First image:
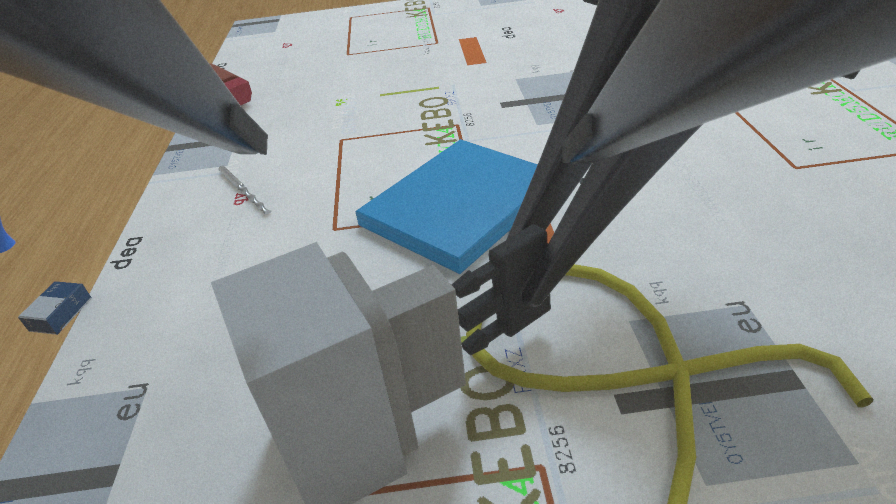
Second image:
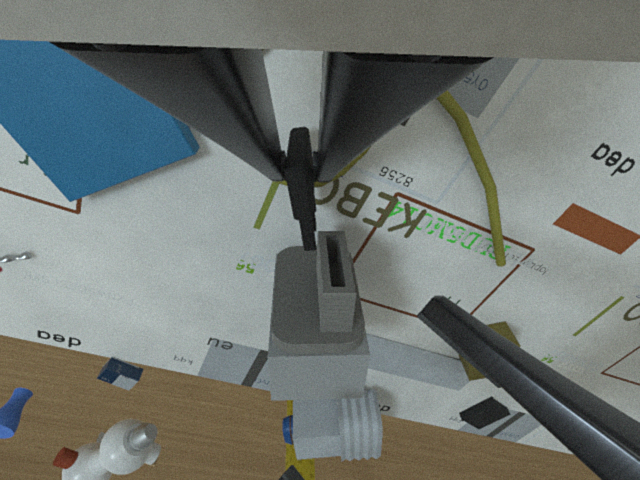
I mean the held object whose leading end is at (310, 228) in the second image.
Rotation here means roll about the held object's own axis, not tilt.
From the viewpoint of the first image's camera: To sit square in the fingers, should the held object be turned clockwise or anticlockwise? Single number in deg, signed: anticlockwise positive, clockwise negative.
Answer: 0
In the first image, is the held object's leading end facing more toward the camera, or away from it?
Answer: Toward
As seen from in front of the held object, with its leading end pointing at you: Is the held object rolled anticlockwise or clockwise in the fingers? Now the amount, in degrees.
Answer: 0 degrees
